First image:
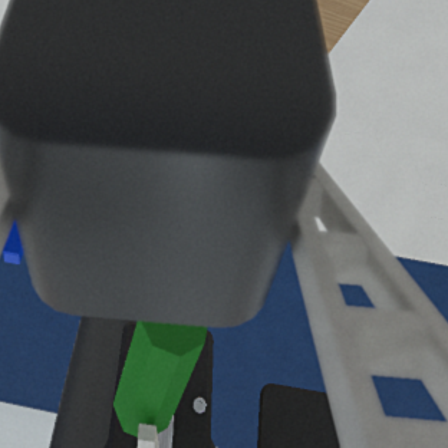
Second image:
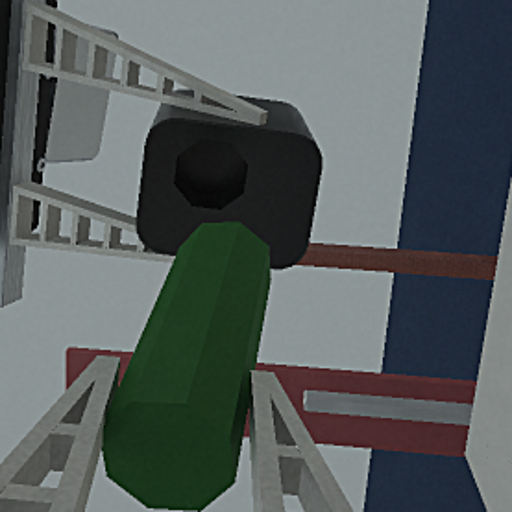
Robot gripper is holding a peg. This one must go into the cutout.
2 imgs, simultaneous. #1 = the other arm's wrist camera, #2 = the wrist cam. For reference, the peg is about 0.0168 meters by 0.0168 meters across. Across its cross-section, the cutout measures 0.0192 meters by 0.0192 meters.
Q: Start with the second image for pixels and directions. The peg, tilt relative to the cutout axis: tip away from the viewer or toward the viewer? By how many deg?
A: toward, 6°
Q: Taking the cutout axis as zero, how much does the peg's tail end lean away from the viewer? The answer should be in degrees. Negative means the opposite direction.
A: +6
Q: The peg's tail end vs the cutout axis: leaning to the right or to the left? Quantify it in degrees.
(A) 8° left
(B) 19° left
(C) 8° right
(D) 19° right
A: A
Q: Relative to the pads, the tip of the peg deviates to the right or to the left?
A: right
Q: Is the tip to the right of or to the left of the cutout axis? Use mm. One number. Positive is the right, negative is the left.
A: +3.5
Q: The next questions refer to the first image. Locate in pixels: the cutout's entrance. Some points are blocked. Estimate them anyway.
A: x=184, y=204
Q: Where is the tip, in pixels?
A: x=174, y=315
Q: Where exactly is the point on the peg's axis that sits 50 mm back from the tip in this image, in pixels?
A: x=144, y=400
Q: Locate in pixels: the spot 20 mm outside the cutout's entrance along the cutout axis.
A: x=178, y=253
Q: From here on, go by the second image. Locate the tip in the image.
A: x=225, y=262
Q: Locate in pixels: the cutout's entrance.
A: x=210, y=174
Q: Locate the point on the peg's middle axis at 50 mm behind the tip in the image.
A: x=168, y=450
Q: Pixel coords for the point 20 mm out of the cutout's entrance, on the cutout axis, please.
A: x=209, y=196
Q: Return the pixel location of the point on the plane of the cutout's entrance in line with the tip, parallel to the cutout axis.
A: x=224, y=172
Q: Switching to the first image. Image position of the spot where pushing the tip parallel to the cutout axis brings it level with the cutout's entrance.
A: x=191, y=186
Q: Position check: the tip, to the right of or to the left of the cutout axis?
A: right
